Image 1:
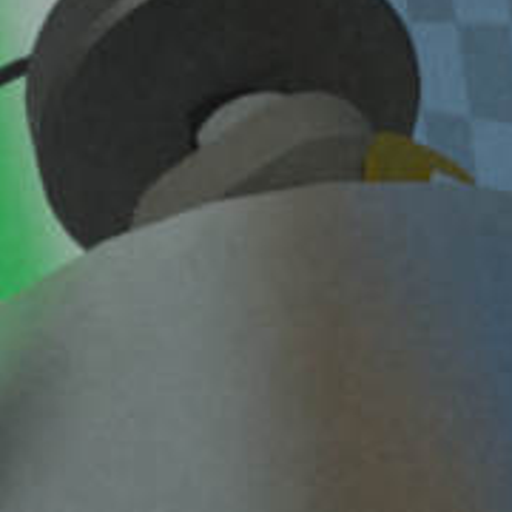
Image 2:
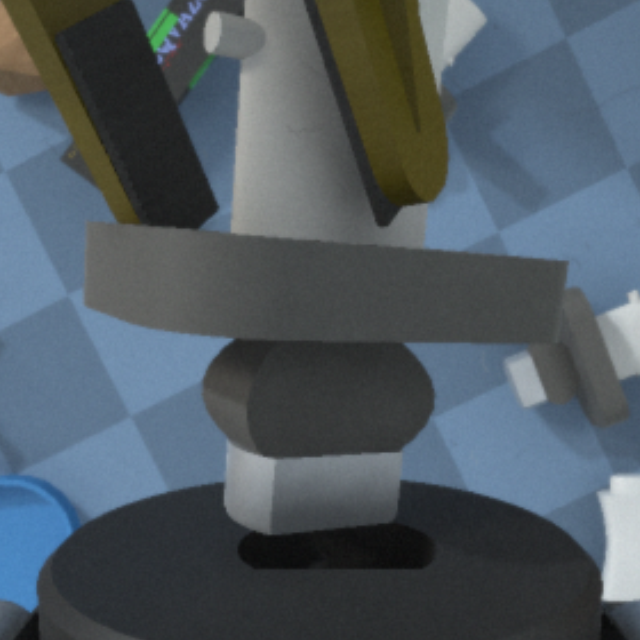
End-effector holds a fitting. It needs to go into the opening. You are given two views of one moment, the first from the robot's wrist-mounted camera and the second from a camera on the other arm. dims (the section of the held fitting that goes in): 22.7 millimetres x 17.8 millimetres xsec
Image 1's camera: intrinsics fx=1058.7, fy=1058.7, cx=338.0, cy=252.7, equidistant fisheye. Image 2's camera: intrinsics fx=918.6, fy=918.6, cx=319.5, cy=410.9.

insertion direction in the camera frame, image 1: [-0.35, -0.63, 0.69]

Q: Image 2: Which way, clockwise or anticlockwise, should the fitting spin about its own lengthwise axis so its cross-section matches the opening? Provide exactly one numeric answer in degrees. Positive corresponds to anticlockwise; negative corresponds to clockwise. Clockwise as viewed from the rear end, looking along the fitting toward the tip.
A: -30
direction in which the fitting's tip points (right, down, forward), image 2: [-0.08, 0.98, 0.19]

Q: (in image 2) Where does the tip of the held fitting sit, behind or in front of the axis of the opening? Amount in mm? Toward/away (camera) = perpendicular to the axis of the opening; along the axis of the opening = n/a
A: 2.4 mm behind

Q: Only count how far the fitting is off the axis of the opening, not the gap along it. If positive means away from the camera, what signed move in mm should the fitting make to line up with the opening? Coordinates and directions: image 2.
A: -2.4 mm
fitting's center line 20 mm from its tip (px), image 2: [322, 363]
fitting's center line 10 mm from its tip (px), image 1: [271, 180]
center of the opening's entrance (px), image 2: [337, 546]

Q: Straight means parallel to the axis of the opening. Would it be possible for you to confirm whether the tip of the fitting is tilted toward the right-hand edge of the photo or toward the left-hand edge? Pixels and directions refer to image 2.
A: It is tilted toward the left-hand edge.

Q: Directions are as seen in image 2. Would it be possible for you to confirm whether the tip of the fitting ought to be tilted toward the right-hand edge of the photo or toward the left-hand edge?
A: It ought to be tilted toward the right-hand edge.
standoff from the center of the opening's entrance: 3.6 mm
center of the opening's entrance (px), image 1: [235, 151]
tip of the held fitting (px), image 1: [253, 143]
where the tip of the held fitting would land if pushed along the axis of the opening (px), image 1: [247, 132]
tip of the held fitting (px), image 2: [309, 514]
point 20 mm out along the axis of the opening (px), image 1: [269, 219]
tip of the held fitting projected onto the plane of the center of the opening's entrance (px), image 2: [309, 540]
